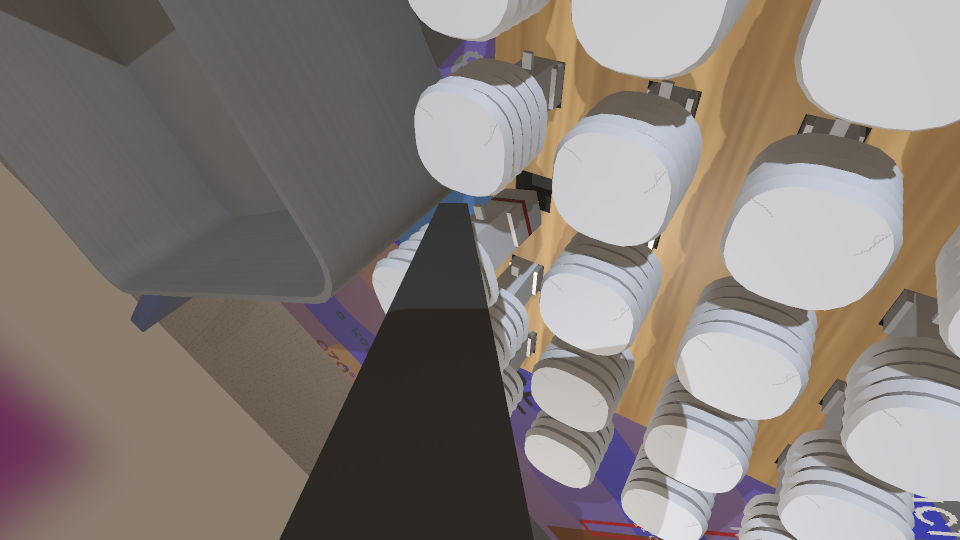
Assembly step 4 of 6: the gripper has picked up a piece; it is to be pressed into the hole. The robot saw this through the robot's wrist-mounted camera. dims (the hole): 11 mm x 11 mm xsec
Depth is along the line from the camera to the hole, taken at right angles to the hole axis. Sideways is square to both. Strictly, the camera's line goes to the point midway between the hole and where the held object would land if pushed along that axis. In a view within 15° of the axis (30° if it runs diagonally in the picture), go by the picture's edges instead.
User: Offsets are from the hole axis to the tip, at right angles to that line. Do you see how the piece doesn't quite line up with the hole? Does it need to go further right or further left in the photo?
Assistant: It needs to go further left.

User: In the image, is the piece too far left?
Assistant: No

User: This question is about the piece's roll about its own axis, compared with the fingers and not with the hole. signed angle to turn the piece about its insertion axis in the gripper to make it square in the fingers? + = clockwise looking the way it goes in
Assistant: +16°

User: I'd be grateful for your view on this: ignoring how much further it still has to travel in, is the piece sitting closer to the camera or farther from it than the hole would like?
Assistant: closer

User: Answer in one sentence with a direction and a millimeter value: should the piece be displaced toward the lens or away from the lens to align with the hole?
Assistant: It should be displaced 2.1 mm away from the lens.

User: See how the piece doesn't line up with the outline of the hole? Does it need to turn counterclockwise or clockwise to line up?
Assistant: clockwise

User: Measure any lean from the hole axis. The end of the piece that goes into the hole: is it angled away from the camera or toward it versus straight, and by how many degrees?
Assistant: Toward the camera, 3°

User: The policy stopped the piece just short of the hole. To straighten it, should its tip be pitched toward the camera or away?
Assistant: Its tip should be pitched away from the camera.

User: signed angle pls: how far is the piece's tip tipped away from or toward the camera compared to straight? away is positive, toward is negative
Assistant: -3°

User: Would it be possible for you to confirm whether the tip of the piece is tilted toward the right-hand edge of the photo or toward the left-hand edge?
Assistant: It is tilted toward the right-hand edge.

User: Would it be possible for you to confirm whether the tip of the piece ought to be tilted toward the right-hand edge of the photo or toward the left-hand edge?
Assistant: It ought to be tilted toward the left-hand edge.

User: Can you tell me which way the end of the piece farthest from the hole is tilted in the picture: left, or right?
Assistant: Left
